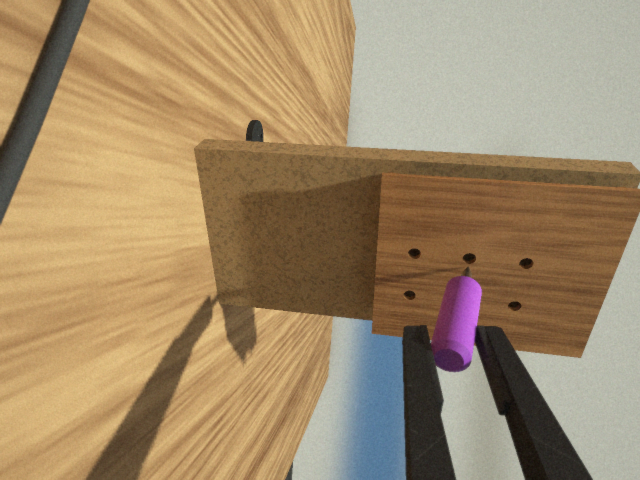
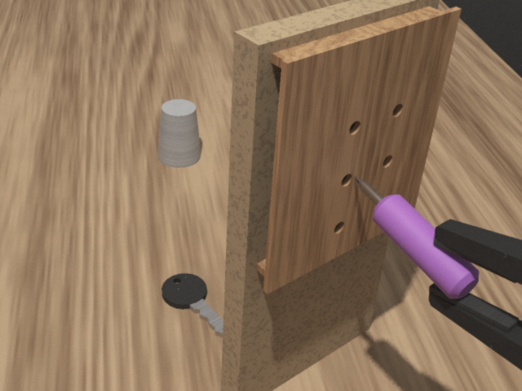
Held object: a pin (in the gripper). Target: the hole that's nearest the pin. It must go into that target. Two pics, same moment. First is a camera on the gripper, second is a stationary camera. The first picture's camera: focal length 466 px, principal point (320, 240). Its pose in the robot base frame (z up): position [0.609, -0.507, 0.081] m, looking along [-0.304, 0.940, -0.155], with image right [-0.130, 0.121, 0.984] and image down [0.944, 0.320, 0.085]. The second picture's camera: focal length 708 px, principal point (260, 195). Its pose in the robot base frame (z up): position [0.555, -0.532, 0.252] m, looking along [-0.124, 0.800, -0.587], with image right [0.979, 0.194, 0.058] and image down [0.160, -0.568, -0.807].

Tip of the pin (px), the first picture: (468, 266)
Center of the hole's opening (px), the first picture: (469, 258)
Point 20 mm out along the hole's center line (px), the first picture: (474, 289)
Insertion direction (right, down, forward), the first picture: [0.18, -0.53, 0.83]
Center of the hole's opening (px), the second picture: (346, 180)
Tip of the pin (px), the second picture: (354, 176)
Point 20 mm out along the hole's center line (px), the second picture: (388, 208)
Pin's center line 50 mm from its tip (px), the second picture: (455, 275)
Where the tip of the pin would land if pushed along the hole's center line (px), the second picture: (354, 176)
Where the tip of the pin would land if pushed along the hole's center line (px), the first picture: (468, 266)
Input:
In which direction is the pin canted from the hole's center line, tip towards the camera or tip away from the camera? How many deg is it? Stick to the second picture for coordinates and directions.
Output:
Towards, 5°
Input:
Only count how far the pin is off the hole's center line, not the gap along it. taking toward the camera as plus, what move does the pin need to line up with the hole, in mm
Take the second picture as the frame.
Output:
+2.8 mm
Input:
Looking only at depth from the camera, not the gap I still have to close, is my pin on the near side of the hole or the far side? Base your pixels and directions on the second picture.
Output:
It's on the far side.
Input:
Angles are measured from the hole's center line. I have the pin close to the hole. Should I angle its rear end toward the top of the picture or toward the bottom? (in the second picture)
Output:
Top
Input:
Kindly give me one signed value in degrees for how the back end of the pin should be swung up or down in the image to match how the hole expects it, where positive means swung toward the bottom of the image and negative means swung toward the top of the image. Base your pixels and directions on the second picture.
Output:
-10°
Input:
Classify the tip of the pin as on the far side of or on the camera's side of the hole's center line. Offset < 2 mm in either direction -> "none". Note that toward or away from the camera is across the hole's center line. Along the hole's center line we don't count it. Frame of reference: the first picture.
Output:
Far side
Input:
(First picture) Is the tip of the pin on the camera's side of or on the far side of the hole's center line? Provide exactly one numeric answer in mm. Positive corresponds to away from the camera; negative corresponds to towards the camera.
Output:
3.7
